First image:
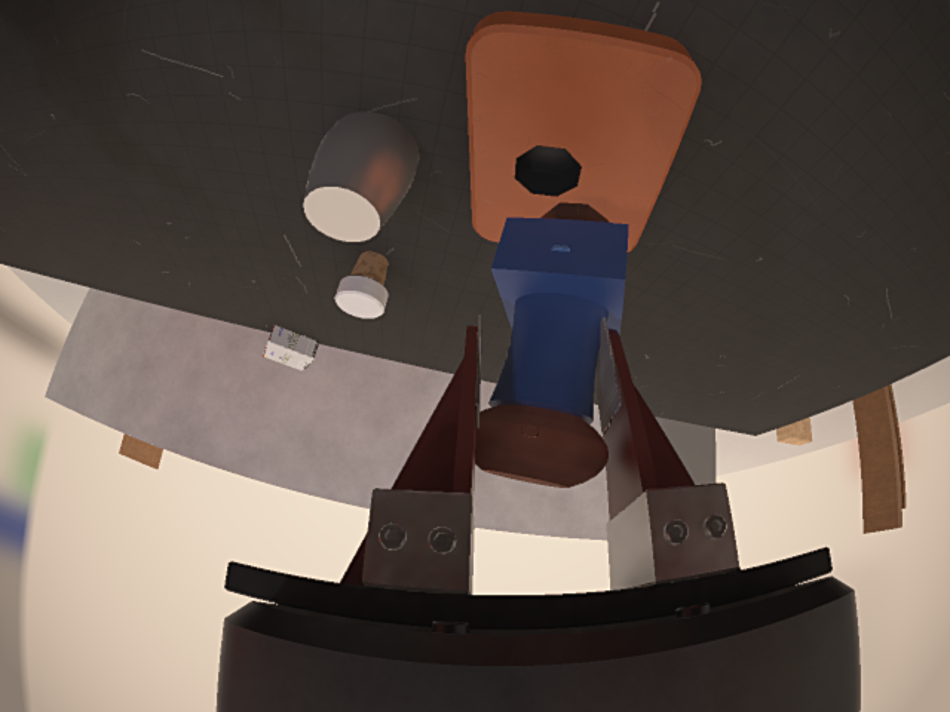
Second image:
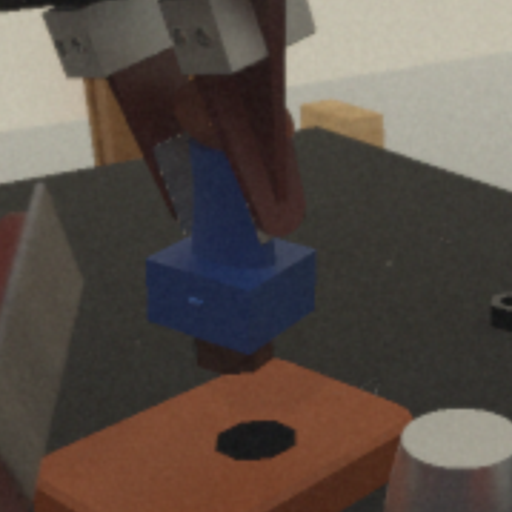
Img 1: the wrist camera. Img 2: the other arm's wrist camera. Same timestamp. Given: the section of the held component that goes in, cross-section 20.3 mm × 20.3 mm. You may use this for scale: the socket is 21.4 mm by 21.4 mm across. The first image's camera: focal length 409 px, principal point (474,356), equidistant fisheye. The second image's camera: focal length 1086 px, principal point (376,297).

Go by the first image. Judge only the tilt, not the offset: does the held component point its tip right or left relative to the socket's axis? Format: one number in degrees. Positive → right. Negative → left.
7
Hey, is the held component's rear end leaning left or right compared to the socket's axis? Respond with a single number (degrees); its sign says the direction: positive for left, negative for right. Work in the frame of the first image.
7
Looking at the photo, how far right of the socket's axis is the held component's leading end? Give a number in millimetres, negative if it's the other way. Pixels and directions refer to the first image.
9.1
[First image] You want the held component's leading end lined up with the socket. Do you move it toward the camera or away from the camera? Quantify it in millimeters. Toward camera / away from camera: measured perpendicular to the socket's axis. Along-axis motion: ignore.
3.6 mm toward
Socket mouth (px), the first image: (547,172)
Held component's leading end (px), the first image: (575,226)
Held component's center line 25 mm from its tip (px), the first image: (564,293)
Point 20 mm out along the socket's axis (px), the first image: (545,214)
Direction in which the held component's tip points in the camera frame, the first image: [0.26, -0.89, 0.39]
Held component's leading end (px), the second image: (232,356)
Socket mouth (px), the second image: (256,439)
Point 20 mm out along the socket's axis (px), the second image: (250,372)
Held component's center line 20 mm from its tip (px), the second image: (232,289)
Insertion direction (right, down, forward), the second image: [0.04, 0.93, 0.38]
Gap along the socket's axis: 21.2 mm
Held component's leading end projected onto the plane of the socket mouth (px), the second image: (239,425)
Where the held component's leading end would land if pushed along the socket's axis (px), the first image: (575,181)
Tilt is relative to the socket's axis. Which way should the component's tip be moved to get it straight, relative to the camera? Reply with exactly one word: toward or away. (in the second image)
toward
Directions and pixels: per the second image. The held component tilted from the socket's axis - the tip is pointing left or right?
Left
